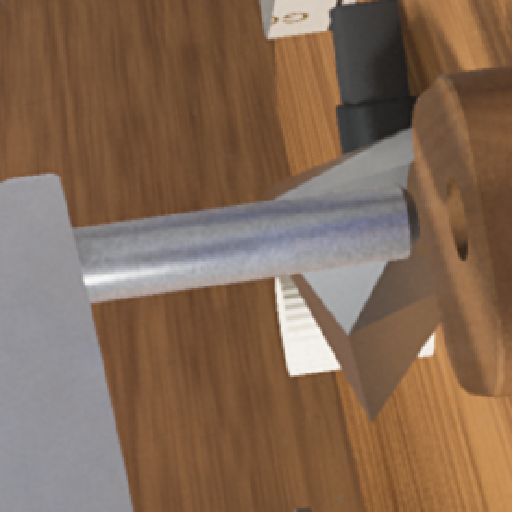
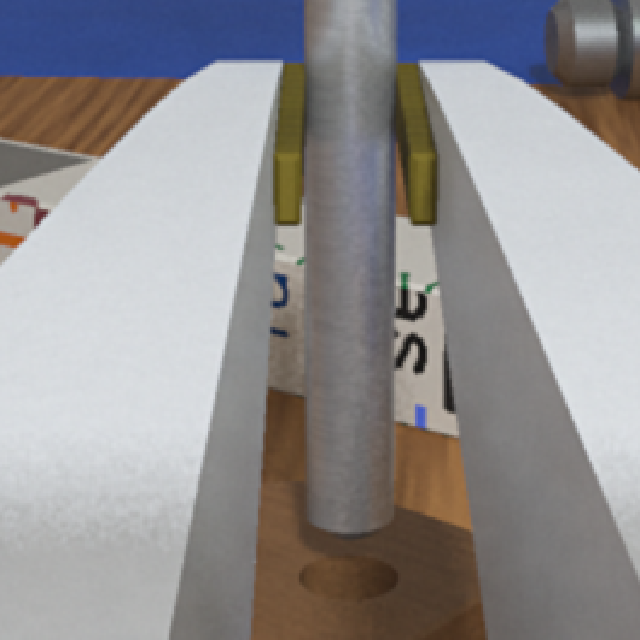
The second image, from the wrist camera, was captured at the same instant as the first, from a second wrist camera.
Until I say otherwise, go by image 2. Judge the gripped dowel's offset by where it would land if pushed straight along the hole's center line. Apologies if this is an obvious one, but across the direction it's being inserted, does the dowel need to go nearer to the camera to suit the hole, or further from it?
nearer

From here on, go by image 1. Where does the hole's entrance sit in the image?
(457, 219)

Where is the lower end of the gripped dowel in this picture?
(413, 218)

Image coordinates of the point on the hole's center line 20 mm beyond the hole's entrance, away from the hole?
(248, 248)

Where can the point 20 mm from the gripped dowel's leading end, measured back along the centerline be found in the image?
(205, 248)

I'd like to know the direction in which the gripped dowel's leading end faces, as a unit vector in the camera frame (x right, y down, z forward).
[0.99, -0.13, 0.07]

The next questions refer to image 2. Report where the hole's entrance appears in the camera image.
(349, 577)

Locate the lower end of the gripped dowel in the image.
(349, 526)

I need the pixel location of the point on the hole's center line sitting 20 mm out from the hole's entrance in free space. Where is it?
(349, 340)

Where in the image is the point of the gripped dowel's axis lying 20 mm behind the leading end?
(350, 288)

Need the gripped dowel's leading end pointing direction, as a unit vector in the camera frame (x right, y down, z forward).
[0.00, 0.98, 0.19]

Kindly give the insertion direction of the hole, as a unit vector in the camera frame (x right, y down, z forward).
[0.00, 0.98, 0.19]

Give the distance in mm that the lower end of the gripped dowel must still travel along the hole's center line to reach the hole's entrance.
4.0 mm

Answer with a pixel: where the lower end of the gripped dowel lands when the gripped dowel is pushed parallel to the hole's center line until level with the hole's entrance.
(349, 572)

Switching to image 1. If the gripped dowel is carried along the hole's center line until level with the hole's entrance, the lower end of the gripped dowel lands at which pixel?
(455, 212)

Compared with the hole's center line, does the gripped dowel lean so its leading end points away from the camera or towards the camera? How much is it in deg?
0°
